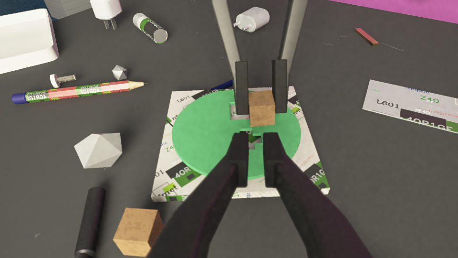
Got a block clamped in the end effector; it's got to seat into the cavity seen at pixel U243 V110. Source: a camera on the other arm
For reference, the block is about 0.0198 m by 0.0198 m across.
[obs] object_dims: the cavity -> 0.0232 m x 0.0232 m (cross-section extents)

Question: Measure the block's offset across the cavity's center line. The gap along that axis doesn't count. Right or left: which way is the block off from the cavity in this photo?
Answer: It's off to the right.

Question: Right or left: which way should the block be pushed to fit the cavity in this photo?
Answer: It should be pushed to the left.

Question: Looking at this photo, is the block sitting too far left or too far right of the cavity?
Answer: It's sitting too far right.

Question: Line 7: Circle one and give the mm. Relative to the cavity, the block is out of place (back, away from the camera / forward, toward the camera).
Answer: Forward, toward the camera, 13.6 mm

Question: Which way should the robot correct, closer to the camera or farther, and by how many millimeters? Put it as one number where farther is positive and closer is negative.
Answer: +13.6 mm

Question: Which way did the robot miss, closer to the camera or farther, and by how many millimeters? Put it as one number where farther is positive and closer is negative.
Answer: -13.6 mm
